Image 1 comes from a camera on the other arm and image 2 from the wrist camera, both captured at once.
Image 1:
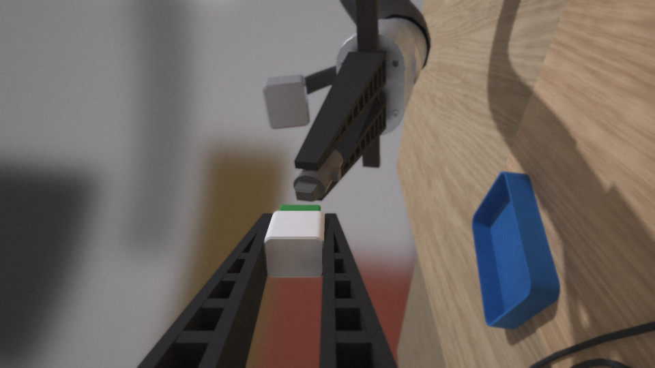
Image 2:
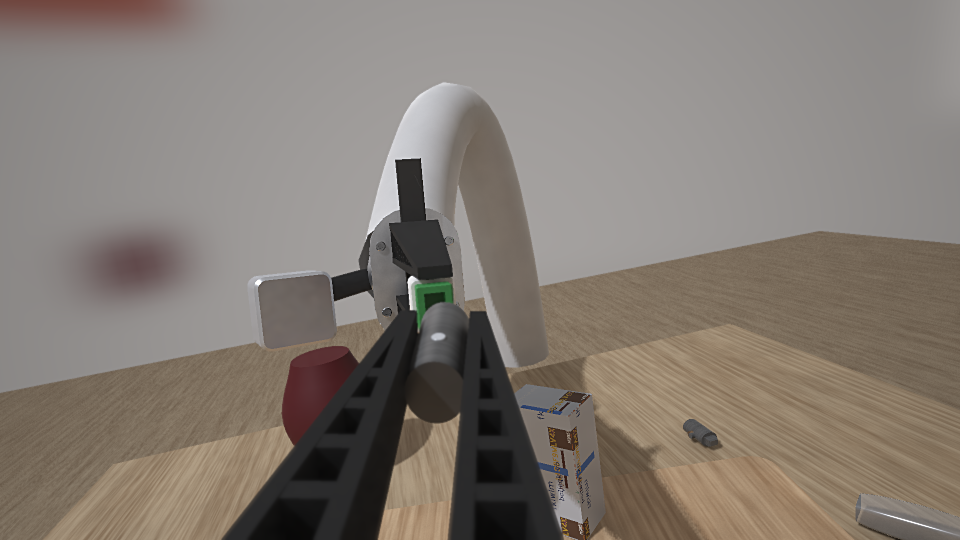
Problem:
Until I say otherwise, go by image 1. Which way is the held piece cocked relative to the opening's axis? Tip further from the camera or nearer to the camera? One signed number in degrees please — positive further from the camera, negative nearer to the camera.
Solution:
+15

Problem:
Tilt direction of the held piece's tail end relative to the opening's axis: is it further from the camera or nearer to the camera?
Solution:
Nearer
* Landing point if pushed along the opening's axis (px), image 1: [299, 221]

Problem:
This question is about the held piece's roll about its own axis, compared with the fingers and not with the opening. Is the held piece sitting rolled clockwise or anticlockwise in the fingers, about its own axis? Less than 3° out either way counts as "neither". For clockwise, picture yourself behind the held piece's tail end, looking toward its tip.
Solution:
neither
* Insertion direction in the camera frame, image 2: [-0.18, -0.07, 0.98]
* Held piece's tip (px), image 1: [303, 196]
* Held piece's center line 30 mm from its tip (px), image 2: [436, 388]
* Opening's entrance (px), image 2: [435, 308]

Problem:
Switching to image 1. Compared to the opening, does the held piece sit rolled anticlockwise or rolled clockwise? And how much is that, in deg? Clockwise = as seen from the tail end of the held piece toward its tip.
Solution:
Clockwise, 3°

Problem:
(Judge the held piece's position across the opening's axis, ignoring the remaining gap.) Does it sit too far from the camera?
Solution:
Yes.
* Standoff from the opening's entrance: 20.9 mm

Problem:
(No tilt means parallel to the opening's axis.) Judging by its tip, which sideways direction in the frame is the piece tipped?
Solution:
Left

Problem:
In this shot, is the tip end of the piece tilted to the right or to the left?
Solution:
It's tilted to the left.
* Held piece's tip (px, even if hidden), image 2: [448, 316]
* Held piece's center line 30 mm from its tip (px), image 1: [327, 159]
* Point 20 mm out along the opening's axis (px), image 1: [304, 194]
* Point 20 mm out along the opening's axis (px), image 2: [442, 319]
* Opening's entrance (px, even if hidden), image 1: [300, 218]

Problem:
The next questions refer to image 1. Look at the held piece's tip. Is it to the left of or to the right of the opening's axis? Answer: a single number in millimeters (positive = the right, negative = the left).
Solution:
-0.4
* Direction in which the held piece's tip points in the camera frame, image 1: [-0.31, 0.54, -0.78]
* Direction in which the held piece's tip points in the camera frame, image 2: [0.01, -0.38, 0.92]
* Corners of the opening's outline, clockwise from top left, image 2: [423, 293], [444, 291], [447, 322], [426, 325]
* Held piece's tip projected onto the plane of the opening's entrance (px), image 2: [440, 305]
